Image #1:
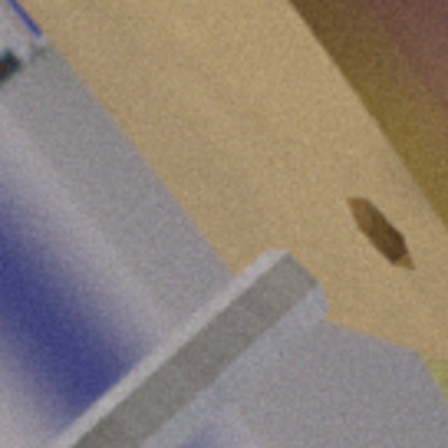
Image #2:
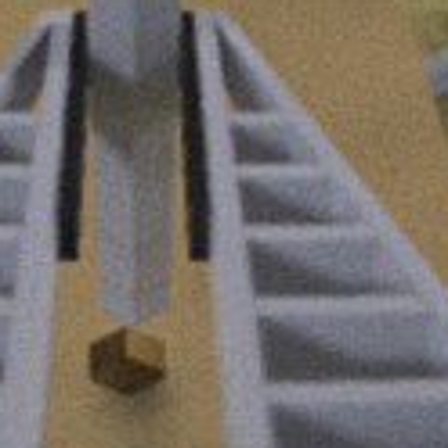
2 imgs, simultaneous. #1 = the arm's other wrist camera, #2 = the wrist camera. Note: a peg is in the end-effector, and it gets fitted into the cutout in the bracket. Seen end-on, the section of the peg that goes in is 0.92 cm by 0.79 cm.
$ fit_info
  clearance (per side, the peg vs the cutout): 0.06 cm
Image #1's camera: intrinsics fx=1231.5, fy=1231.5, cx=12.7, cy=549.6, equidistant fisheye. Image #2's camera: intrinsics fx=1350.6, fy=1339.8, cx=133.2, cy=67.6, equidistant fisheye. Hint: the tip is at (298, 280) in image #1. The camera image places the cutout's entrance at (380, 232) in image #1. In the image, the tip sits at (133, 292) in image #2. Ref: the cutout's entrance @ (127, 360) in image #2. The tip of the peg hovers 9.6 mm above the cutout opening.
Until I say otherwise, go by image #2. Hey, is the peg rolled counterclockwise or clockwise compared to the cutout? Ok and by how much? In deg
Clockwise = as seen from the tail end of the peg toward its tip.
Clockwise, 2 deg

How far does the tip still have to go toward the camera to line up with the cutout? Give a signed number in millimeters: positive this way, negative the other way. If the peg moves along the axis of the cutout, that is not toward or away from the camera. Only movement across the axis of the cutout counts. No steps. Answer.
3

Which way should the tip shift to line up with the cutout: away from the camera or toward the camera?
Toward

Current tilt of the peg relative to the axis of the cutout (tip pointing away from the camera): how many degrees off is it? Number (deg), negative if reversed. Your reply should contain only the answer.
7

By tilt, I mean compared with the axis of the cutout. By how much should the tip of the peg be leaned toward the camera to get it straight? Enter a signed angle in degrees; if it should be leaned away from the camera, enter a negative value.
7°

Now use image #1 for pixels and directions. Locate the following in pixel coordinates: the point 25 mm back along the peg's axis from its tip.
(124, 437)

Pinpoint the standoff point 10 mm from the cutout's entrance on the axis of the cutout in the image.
(310, 291)

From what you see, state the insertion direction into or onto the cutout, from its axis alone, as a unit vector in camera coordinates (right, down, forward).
[0.76, -0.64, -0.07]

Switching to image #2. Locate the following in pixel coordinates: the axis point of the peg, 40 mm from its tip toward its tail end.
(133, 56)

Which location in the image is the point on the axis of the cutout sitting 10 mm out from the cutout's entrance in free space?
(126, 308)

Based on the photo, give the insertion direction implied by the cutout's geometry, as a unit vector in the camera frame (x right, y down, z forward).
[0.01, 0.75, 0.66]

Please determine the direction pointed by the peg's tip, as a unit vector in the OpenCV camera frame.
[0.00, 0.67, 0.74]

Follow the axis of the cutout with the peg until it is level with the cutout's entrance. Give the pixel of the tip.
(134, 342)

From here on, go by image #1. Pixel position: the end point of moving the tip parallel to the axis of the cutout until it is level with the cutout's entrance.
(364, 224)
